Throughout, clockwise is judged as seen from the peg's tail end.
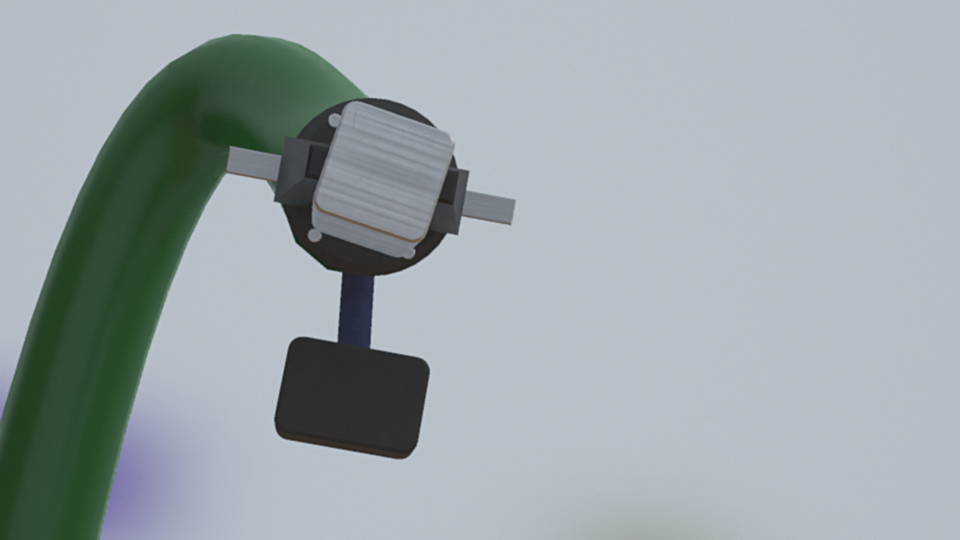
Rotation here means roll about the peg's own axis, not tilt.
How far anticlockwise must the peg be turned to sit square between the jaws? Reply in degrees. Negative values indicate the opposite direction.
-9
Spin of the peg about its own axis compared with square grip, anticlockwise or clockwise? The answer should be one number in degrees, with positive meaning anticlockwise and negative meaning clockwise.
9
